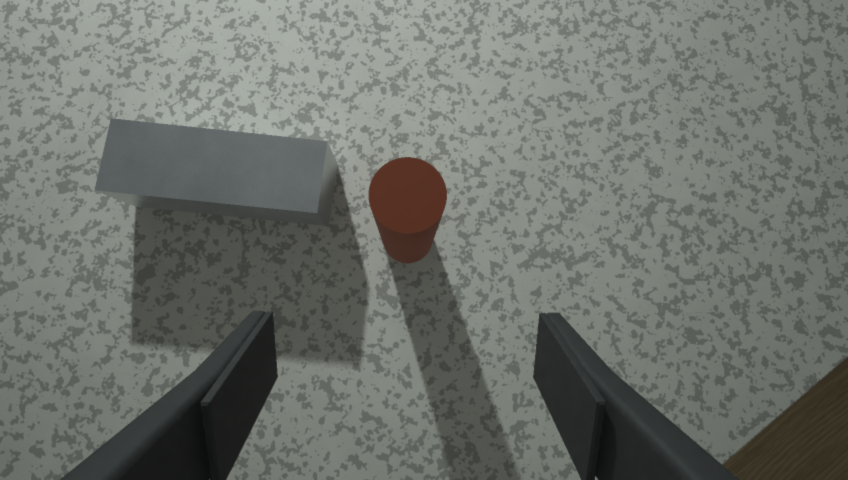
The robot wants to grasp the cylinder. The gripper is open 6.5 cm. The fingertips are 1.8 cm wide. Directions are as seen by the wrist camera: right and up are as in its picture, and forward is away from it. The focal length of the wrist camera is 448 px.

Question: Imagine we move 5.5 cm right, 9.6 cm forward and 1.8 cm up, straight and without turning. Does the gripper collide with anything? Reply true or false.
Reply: false

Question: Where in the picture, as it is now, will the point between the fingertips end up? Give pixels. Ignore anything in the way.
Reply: (533, 256)

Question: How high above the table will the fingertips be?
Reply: 11.1 cm
